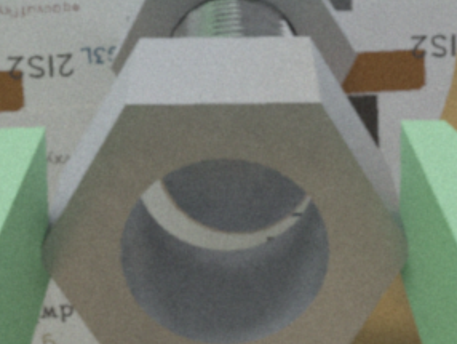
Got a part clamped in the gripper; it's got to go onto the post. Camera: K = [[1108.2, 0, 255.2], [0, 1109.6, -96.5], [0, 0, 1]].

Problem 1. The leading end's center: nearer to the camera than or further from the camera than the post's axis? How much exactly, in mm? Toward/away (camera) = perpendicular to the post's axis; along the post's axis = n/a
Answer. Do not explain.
1 mm further

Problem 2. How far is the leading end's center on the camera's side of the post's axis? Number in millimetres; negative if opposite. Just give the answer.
-1

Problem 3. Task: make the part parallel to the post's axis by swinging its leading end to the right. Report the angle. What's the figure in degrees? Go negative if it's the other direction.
-1.0

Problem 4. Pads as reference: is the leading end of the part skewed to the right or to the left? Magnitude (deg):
0.9° right

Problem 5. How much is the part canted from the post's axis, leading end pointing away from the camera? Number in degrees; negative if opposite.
-6.3
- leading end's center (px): [226, 169]
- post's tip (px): [238, 157]
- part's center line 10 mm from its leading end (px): [225, 216]
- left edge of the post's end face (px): [159, 160]
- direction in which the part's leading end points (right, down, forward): [-0.02, -0.25, 0.97]
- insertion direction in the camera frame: [-0.03, -0.15, 0.99]
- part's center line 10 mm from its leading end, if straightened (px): [227, 206]
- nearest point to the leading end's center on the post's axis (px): [238, 164]
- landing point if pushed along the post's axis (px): [226, 162]
